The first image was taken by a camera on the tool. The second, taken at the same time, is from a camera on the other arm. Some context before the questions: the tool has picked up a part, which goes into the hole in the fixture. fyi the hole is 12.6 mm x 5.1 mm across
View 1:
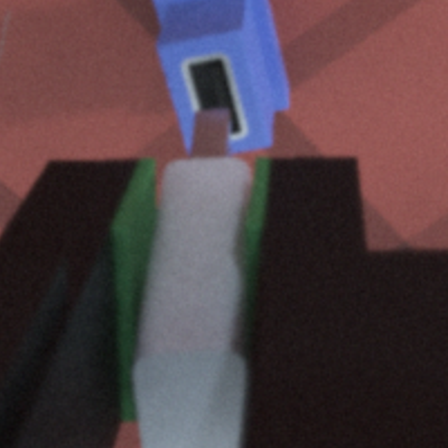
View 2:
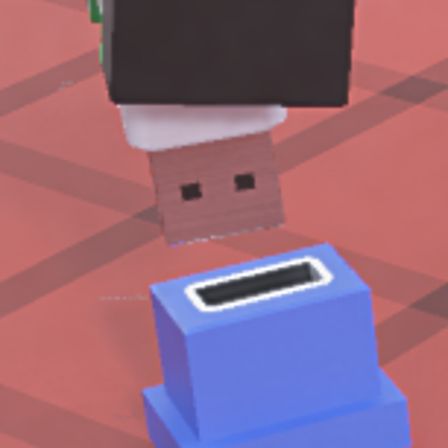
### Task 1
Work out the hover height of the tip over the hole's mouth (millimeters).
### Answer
7.3 mm
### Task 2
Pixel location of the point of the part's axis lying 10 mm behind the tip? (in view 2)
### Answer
(208, 138)
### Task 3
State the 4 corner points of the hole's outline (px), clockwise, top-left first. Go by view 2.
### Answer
(192, 289), (309, 260), (325, 280), (207, 309)
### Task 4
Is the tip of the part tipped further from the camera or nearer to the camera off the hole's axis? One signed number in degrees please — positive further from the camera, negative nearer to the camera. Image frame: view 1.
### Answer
-2
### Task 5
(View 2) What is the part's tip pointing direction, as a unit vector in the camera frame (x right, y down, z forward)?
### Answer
[0.05, 0.85, 0.52]
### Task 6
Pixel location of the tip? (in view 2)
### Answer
(224, 226)
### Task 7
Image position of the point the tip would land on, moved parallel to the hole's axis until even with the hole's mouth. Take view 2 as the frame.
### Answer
(232, 290)
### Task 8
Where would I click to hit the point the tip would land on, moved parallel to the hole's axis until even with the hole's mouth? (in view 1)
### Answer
(219, 115)
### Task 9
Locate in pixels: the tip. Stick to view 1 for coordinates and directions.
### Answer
(214, 145)
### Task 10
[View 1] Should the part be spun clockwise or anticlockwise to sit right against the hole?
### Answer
anticlockwise
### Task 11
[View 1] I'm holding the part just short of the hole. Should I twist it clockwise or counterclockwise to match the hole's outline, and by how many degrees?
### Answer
Counterclockwise, 11 degrees.
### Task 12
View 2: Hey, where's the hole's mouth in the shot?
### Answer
(259, 284)
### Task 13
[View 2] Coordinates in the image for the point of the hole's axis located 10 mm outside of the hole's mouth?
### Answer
(247, 196)
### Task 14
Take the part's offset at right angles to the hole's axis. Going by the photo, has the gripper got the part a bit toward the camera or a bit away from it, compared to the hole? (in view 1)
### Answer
A bit away from the camera, 2.6 mm.
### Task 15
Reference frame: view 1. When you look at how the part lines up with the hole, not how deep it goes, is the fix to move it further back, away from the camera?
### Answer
No
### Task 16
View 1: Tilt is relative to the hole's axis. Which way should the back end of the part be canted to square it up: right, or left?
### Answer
It should be canted left.
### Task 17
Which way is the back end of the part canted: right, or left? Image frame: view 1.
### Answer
It's canted right.
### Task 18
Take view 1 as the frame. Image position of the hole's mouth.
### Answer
(215, 99)
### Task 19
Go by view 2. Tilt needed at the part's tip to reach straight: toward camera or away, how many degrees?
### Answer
Toward, 2°
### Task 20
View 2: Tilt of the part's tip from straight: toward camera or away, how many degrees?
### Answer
Away, 2°
